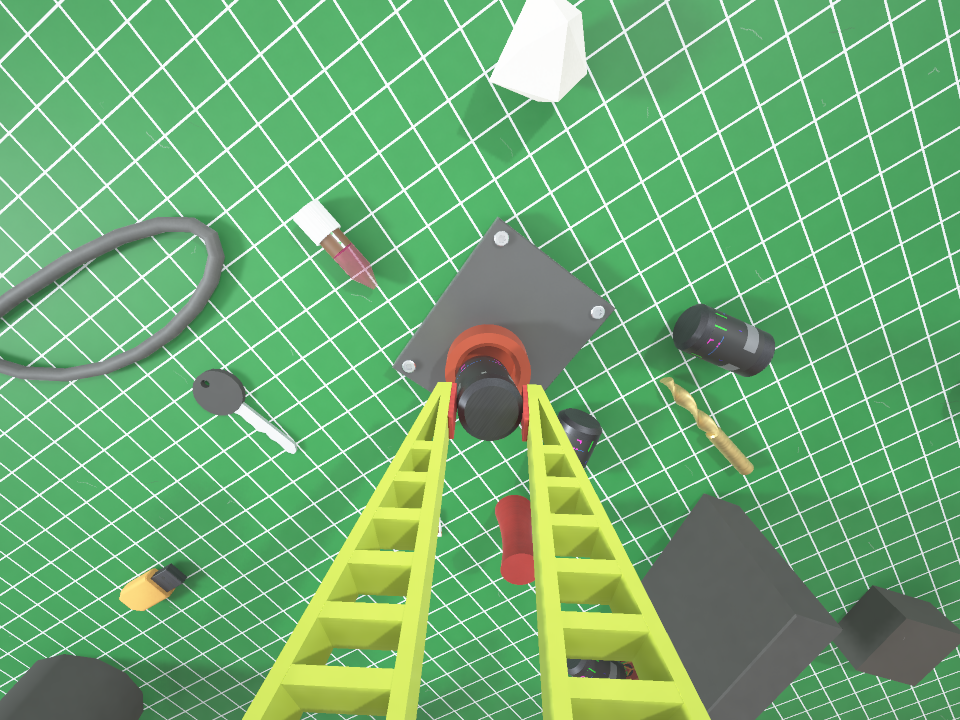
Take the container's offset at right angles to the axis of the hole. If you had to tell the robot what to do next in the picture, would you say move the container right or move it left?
I'd say move it right.

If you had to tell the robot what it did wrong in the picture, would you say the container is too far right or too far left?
I'd say it's too far left.

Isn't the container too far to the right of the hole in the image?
No

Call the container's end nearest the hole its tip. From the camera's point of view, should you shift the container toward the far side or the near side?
The far side

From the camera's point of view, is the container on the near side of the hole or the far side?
The near side.

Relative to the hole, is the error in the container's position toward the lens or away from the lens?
Toward the lens

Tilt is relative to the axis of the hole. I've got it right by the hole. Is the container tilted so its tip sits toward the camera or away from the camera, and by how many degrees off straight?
Tip away from the camera, 8°

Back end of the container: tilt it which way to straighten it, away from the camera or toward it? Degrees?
Away from the camera, 8°

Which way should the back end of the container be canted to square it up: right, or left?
It should be canted left.

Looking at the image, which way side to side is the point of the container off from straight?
Left

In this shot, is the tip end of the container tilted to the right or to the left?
It's tilted to the left.
